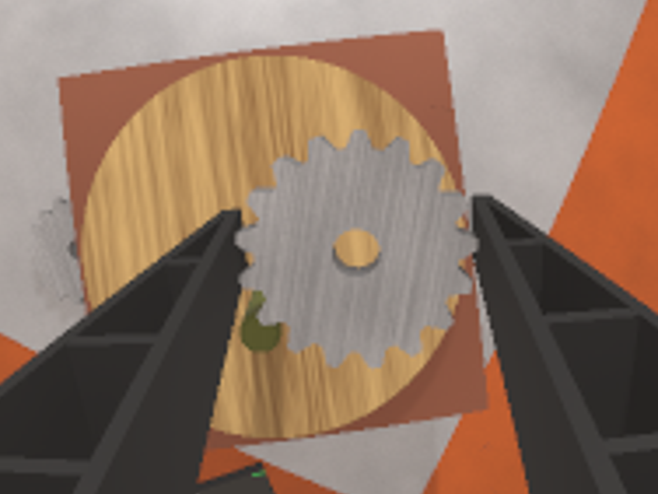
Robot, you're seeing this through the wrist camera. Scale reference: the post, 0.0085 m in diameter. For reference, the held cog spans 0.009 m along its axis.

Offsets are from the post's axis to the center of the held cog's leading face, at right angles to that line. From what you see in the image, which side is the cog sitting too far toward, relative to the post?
The right

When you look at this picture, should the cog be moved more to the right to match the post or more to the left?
left

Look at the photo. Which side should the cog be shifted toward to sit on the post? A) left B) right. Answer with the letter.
A

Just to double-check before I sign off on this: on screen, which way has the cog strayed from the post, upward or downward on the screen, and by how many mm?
Upward, 18 mm

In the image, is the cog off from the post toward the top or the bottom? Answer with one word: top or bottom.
top

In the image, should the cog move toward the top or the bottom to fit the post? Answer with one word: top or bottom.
bottom
